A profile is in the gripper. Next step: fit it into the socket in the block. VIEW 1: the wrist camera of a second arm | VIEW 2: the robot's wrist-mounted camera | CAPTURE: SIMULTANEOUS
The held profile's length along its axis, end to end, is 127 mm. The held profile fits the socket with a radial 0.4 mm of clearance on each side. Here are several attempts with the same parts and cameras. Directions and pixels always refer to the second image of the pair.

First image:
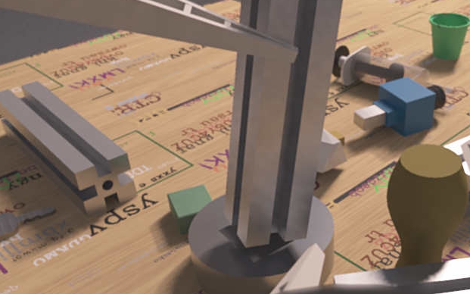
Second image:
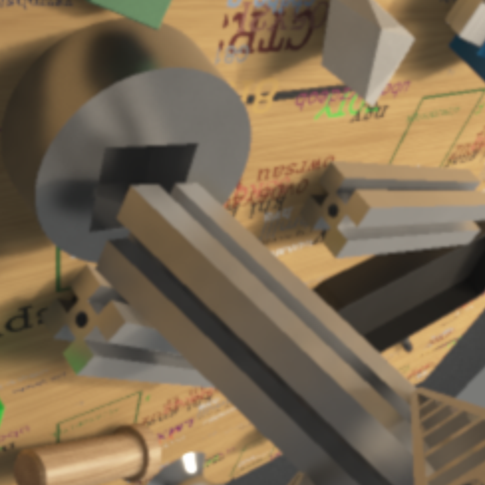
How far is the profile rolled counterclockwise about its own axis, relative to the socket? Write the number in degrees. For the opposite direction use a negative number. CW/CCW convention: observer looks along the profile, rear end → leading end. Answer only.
-13.9

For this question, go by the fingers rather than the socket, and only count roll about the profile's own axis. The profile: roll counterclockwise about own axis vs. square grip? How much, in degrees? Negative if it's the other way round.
21.6

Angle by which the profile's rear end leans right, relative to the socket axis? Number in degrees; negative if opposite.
9.8

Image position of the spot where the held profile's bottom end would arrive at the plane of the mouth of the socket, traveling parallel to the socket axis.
[132, 204]

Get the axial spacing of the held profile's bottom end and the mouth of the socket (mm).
9.1

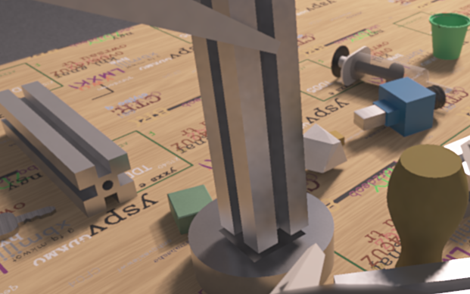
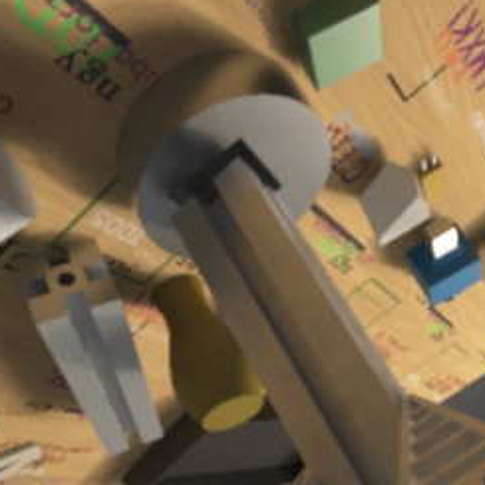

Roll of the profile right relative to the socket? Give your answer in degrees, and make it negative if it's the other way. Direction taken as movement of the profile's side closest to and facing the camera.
-2.0

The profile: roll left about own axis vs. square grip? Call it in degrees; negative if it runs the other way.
2.0

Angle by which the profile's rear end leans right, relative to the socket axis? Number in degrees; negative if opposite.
2.5

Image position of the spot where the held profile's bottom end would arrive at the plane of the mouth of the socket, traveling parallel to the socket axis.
[221, 195]

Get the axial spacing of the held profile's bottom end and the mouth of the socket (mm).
6.0

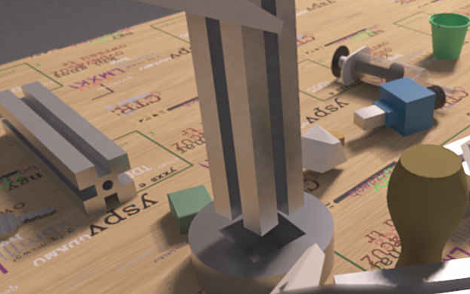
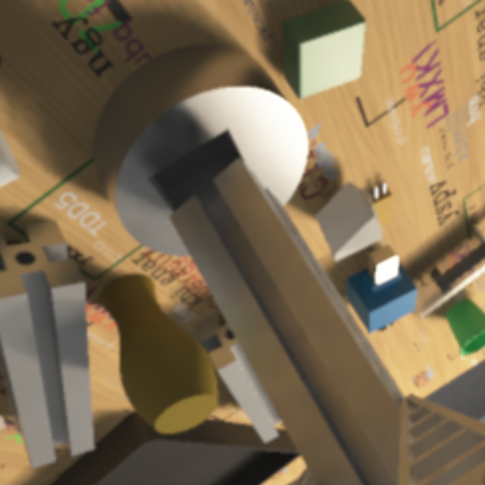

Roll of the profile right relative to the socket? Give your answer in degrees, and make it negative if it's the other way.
-11.5

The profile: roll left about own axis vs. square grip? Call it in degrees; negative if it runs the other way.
0.0

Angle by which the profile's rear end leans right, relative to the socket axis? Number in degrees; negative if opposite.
0.0

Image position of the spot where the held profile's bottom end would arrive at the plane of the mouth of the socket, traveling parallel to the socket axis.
[211, 182]

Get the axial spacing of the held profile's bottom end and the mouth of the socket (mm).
13.2

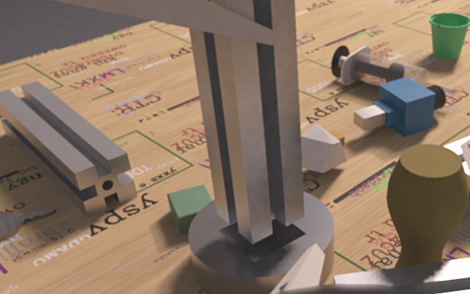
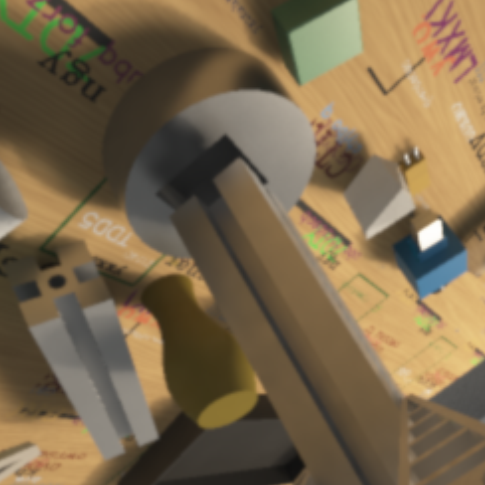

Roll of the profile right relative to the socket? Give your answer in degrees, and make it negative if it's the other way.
0.0

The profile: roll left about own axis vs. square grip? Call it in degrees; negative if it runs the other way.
0.0

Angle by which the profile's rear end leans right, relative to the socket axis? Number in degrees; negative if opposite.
0.0

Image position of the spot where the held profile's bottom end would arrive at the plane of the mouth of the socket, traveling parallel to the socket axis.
[214, 187]

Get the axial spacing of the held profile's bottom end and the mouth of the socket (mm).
10.6
